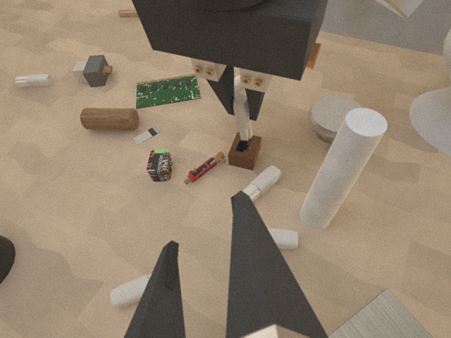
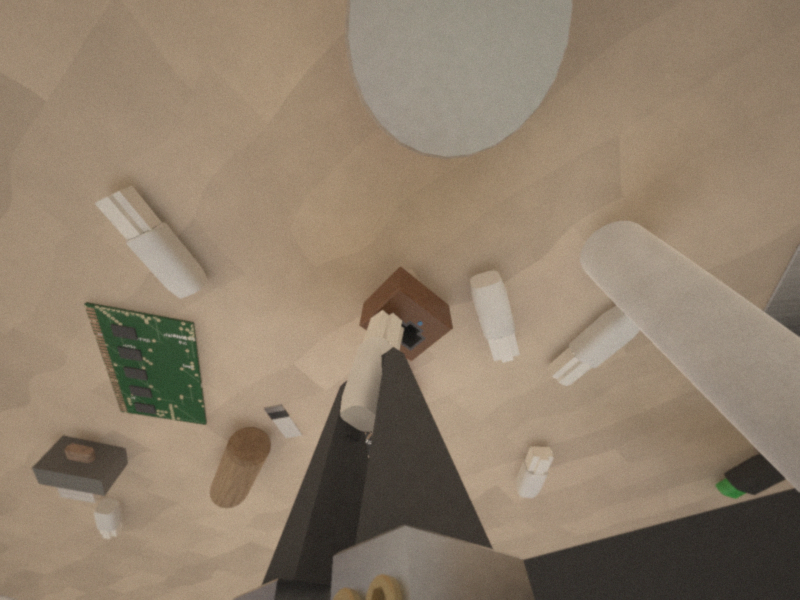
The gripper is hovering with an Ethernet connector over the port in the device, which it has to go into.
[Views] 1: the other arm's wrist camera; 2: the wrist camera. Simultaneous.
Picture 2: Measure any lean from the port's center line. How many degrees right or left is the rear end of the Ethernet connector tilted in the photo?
7° left.
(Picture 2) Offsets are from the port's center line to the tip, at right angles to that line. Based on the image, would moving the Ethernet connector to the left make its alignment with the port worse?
Yes
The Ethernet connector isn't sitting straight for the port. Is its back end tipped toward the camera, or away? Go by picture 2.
Away
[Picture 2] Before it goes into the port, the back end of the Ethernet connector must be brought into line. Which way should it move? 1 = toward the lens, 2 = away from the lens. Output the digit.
1
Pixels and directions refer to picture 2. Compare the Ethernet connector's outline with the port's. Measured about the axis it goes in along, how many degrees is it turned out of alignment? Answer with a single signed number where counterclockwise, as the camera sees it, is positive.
-4 degrees
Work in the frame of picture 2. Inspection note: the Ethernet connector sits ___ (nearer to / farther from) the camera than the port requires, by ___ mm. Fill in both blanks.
Nearer to, 8.2 mm
